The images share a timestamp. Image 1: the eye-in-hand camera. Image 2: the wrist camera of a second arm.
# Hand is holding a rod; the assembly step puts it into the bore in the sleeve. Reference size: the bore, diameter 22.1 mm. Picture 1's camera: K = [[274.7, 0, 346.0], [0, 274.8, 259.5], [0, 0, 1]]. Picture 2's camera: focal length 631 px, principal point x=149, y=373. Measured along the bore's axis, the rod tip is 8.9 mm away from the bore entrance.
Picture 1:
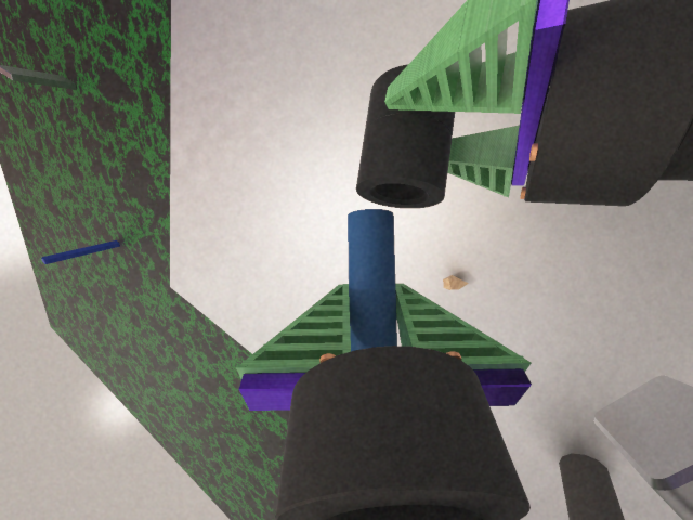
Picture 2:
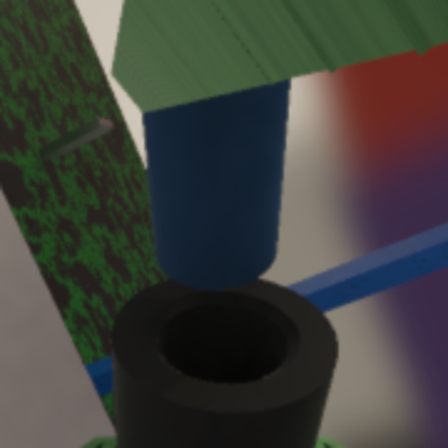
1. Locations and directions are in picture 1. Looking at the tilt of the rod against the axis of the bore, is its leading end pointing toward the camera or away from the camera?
Toward

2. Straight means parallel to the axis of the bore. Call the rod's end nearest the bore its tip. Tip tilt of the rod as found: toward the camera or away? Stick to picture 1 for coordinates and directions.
As found, the tip is tilted 2° toward the camera.
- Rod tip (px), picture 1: x=370, y=215
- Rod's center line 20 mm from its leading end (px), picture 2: x=214, y=143

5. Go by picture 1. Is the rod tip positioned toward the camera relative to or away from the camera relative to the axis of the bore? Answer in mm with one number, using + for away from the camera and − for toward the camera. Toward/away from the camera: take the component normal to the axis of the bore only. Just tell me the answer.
5.7

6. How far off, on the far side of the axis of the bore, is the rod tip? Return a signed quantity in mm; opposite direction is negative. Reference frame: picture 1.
5.7
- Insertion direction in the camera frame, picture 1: [0.15, -0.98, 0.09]
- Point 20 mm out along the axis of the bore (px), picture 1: x=392, y=239
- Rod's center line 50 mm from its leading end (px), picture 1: x=372, y=325
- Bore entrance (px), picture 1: x=398, y=195

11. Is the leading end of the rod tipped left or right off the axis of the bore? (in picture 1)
Left

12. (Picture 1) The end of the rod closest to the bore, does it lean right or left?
It leans left.
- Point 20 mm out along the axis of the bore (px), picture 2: x=233, y=226
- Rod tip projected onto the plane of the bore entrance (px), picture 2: x=212, y=291
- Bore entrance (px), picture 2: x=223, y=333
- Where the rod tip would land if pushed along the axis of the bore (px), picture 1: x=373, y=196
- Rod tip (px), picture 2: x=215, y=249
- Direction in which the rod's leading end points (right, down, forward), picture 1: [-0.01, -1.00, 0.08]
